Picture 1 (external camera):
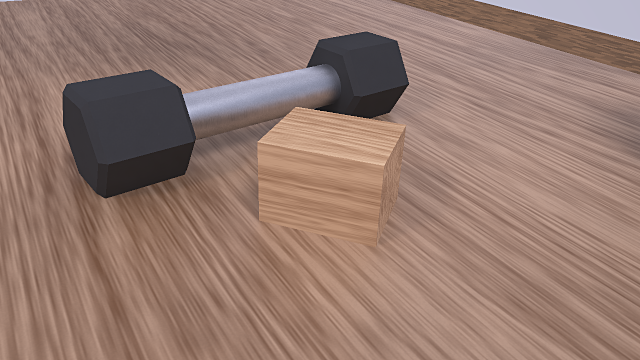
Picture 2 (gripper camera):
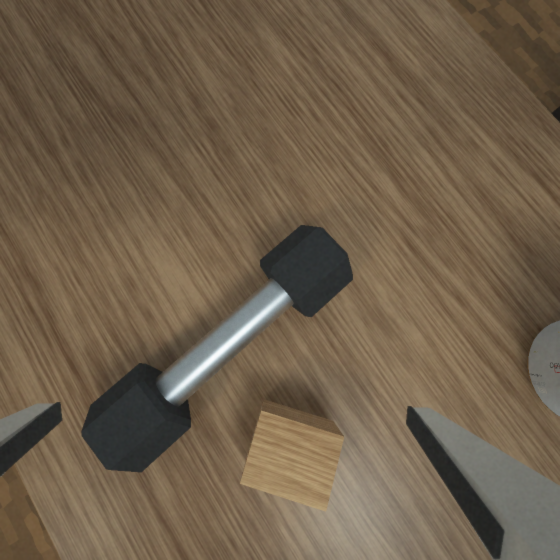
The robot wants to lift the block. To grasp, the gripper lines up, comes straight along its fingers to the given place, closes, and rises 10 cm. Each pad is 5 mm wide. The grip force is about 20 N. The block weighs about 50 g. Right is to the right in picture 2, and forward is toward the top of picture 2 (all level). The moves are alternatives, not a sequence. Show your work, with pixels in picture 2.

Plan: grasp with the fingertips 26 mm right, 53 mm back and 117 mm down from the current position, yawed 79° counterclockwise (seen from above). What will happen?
Open fingertips: (288, 546) and (317, 386)
Their height above the table: 41 mm
Way in: clear.
Between the pads: nothing. They close 2 mm short of it.
Answer: The fingers miss it, and close on air.

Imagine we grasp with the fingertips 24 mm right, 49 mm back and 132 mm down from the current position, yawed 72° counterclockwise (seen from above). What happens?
Open fingertips: (275, 520) and (317, 379)
Their height above the table: 25 mm
Way in: clear.
The fingers overlap it by 14 mm from their tips.
Width at the pads: 41 mm
Once gripped, the pads press on it head-on.
Weight: about 50 g
Center of mass: (291, 449)
The pads can hold that.
Answer: It's held firmly, and lifts cleanly.

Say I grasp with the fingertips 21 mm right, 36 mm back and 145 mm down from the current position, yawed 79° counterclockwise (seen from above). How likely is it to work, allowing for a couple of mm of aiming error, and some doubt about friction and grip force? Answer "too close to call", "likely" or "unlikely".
Open fingertips: (278, 489) and (304, 356)
Their height above the table: 12 mm
Way in: clear.
The fingers overlap it by 28 mm from their tips.
Width at the pads: 41 mm
Once gripped, the pads press on it head-on.
Weight: about 50 g
Center of mass: (291, 449)
The pads can hold that.
Answer: likely

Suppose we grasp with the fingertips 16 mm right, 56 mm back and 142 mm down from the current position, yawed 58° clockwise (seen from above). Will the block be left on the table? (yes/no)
Open fingertips: (250, 395) and (319, 517)
Their height above the table: 16 mm
Way in: clear.
The fingers overlap it by 24 mm from their tips.
They meet a corner or a slope.
That's too steep for friction to hold.
Answer: yes

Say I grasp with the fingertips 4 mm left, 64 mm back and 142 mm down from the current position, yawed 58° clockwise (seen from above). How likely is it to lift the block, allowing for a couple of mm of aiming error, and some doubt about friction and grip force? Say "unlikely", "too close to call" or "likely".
Open fingertips: (220, 407) and (288, 531)
Their height above the table: 16 mm
Way in: clear.
The fingers overlap it by 22 mm from their tips.
They meet a corner or a slope.
That's too steep for friction to hold.
Answer: unlikely

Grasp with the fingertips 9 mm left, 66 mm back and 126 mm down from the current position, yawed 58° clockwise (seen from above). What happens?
Open fingertips: (207, 415) and (280, 551)
Their height above the table: 32 mm
Way in: clear.
The fingers overlap it by 5 mm from their tips.
They meet a corner or a slope.
That's too steep for friction to hold.
Answer: It slips out as the fingers close.
